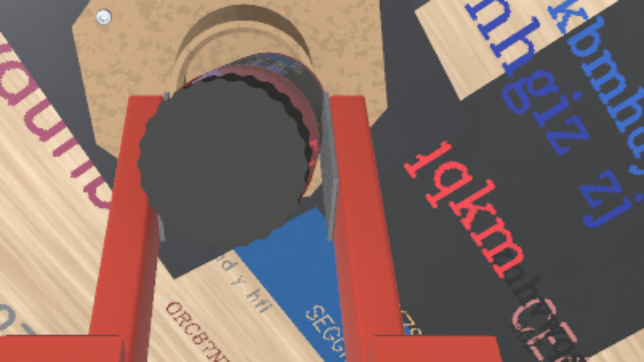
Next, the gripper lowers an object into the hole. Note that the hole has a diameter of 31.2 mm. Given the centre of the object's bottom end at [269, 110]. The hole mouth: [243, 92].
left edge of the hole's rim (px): [183, 94]
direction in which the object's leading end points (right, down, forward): [0.13, -0.13, 0.98]
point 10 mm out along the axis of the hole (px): [243, 105]
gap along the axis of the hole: 14 mm
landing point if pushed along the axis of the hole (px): [268, 92]
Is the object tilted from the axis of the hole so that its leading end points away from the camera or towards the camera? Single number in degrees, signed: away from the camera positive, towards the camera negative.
13.4
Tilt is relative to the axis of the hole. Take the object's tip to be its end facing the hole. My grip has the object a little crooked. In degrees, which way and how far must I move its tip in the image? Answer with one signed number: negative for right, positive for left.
7.0°
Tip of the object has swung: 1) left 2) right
2
